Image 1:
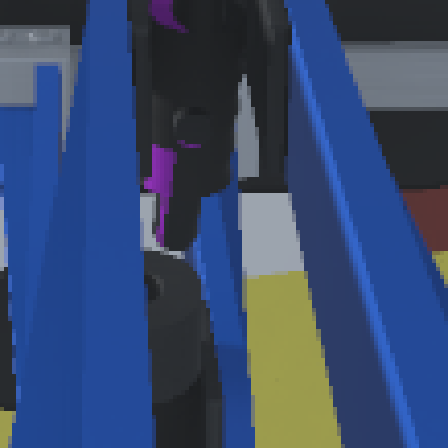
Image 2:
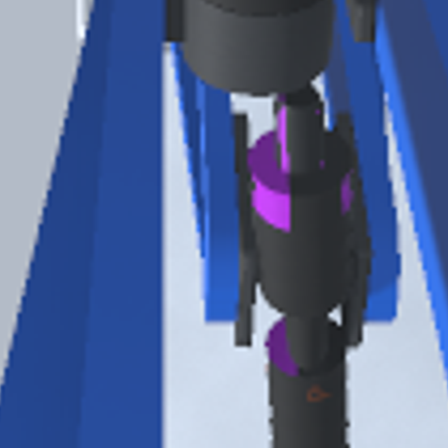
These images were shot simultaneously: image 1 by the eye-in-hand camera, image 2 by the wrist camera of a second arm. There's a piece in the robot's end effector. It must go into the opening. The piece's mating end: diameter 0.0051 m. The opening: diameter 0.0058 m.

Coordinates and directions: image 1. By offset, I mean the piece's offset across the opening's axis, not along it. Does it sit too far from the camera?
Yes.
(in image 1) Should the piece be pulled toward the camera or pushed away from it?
pulled
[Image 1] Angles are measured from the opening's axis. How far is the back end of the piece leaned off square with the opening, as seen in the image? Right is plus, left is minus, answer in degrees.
4°
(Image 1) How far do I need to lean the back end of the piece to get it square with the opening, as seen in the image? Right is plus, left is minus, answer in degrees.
-4°
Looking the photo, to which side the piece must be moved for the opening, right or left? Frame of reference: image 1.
Left
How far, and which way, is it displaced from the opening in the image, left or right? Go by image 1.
4 mm right
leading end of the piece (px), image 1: x=174, y=241
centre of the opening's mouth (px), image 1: x=135, y=287
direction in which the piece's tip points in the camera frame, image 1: [-0.07, 0.90, 0.43]
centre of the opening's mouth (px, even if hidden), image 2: x=256, y=46
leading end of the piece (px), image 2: x=298, y=94
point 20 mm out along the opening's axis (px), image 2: x=250, y=187
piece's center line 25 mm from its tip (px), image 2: x=303, y=263
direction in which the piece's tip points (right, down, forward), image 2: [-0.07, -0.84, -0.54]
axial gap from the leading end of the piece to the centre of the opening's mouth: 5 mm
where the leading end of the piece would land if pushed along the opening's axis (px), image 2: x=300, y=58
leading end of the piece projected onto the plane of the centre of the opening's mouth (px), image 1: x=173, y=277
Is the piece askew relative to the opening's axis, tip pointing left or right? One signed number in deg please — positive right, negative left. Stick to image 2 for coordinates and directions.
-4
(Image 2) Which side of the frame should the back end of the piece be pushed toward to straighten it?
Left
